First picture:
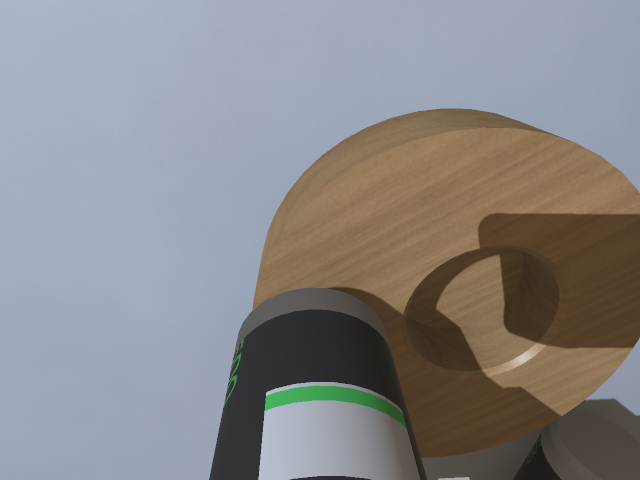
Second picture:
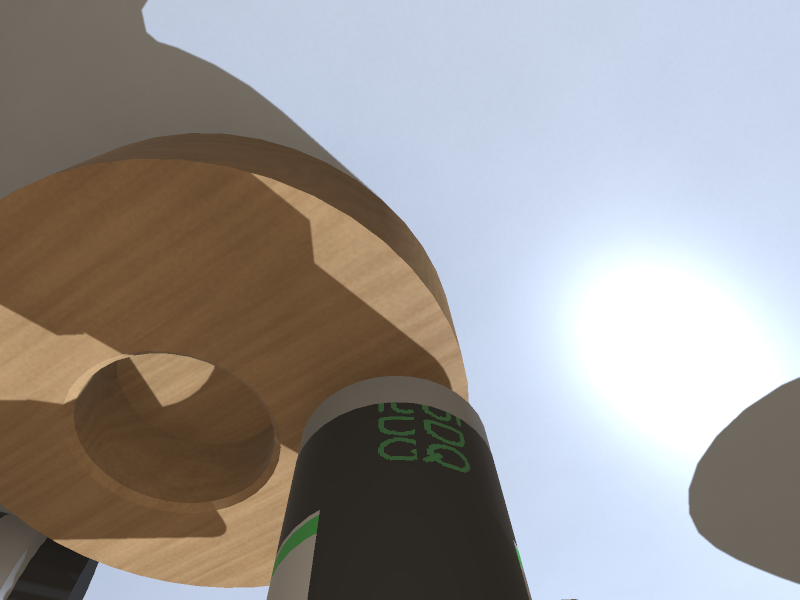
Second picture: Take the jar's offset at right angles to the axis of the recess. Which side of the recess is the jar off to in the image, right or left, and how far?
Right, 41.0 mm
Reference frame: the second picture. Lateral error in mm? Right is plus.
41.0 mm
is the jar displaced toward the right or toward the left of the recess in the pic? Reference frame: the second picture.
toward the right
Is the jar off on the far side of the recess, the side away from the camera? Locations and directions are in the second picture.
No
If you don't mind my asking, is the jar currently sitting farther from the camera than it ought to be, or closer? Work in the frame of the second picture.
closer
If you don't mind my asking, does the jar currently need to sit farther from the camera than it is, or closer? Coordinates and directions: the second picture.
farther
